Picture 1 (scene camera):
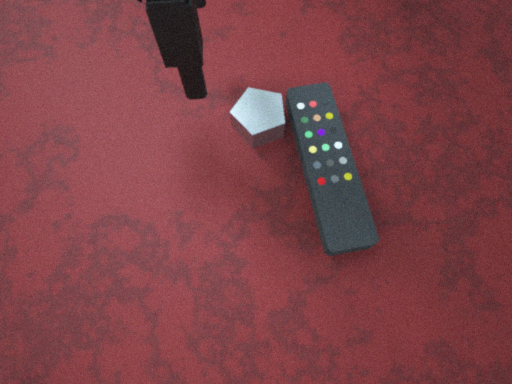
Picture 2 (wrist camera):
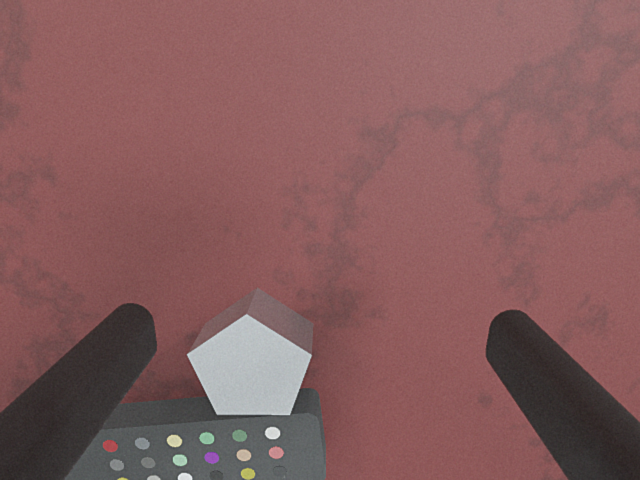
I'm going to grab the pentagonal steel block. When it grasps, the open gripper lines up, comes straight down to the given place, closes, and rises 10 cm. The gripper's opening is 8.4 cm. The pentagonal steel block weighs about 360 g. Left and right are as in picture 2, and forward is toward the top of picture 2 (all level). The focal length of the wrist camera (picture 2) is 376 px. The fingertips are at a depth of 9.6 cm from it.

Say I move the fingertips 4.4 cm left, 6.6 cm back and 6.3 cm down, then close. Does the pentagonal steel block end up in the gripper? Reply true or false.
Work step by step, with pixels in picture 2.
Open fingertips: (140, 383) and (318, 386)
Their height above the table: 1.4 cm
Way in: clear.
The fingers overlap it by 1.2 cm from their tips.
Width at the pads: 3.6 cm
Once gripped, the pads press on it about 20° from head-on.
Weight: about 360 g
Center of mass: (255, 354), 1.7 cm horizontally from the middle of where it's gripped
The pads can hold that.
Answer: true

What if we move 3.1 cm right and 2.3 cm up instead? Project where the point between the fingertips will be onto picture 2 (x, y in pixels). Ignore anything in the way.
(475, 398)

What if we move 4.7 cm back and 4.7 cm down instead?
(321, 372)

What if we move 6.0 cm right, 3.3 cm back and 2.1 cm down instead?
(502, 388)
